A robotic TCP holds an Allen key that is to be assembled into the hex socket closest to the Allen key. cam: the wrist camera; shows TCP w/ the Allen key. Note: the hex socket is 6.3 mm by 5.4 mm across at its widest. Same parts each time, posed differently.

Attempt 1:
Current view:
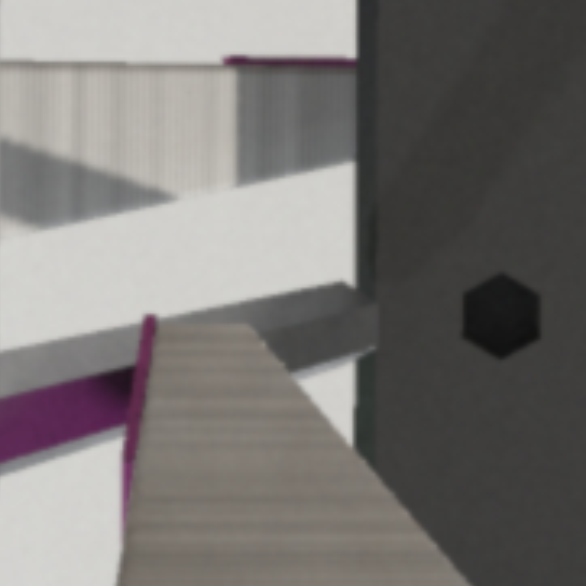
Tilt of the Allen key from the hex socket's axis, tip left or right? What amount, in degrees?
right, 15°
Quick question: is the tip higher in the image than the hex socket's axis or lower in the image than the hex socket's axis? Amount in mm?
lower, 0.3 mm
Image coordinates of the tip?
[343, 323]

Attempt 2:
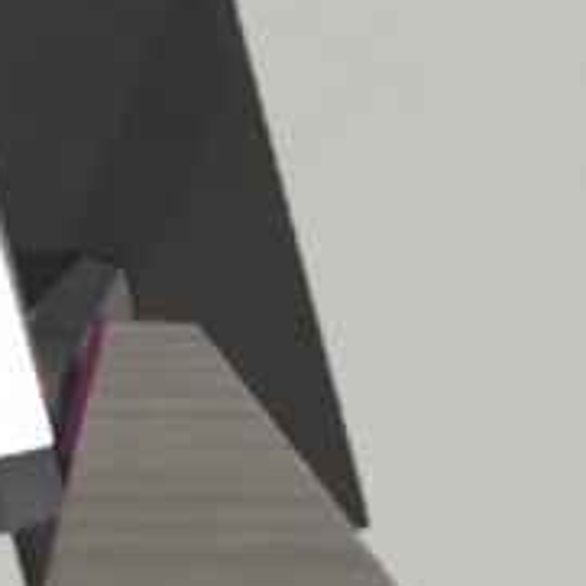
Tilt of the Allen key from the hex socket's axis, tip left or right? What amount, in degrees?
0°
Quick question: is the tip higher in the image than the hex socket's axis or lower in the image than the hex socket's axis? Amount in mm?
0.0 mm
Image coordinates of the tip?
[93, 295]

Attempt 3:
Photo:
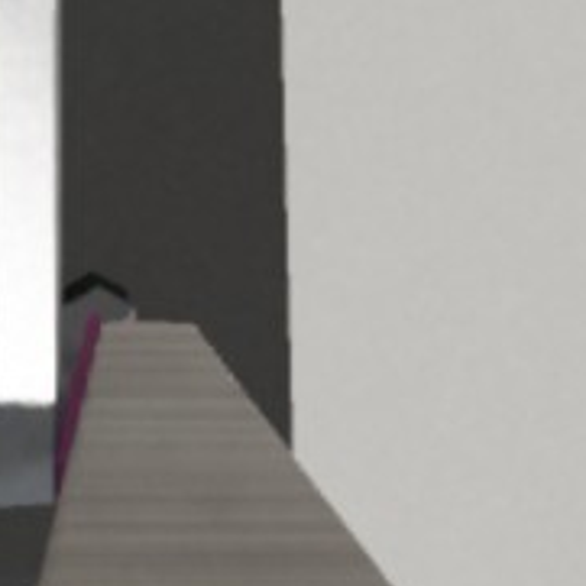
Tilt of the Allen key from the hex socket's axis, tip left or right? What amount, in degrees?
0°
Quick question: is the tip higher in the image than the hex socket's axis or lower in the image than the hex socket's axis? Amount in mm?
lower, 0.5 mm
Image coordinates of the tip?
[98, 328]
